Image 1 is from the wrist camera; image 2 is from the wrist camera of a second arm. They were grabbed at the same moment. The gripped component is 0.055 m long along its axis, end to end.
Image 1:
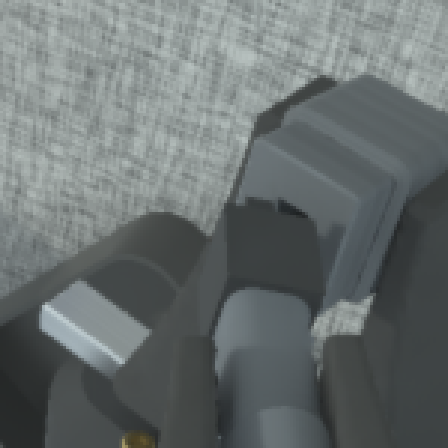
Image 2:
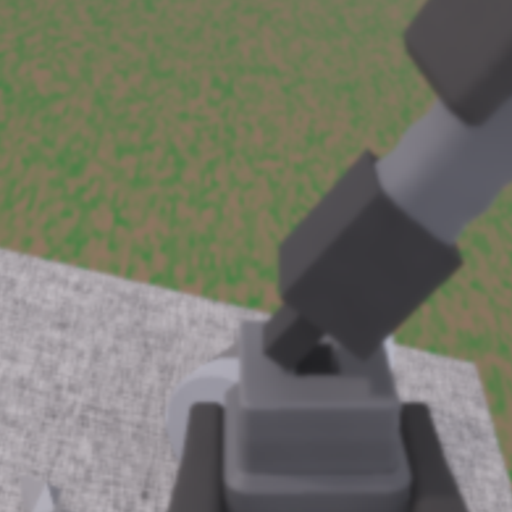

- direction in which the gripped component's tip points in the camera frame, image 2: [-0.63, 0.66, 0.41]
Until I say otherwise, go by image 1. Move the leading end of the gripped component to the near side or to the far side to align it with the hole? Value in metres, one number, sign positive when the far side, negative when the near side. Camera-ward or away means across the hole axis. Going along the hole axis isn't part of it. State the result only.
-0.0022
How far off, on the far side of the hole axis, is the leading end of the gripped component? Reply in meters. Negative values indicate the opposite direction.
0.0022
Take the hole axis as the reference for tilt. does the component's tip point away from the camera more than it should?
yes
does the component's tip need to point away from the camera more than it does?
no
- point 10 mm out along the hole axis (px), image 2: (318,259)
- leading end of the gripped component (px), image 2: (274,349)
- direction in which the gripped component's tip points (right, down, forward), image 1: [-0.01, -0.66, 0.75]
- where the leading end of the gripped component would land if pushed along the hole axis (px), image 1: (258,214)
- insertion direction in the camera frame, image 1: [0.61, -0.40, 0.69]
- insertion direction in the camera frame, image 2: [0.00, 0.86, 0.52]
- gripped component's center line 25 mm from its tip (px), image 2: (469,146)
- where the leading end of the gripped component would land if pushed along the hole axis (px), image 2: (274,358)
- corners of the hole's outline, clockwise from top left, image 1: (278,198), (307,216), (291,262), (264,244)
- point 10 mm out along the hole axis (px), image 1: (231,262)
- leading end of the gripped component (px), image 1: (252,217)
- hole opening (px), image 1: (285,230)
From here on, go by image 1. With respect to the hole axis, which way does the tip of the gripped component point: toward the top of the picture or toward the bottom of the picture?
up
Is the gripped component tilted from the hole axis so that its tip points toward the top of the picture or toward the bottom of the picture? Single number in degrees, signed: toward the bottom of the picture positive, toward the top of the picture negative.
-32.0
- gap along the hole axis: 0.0010 m
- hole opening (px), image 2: (314,358)
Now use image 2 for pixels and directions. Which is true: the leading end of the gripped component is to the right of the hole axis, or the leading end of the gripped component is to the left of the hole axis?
left
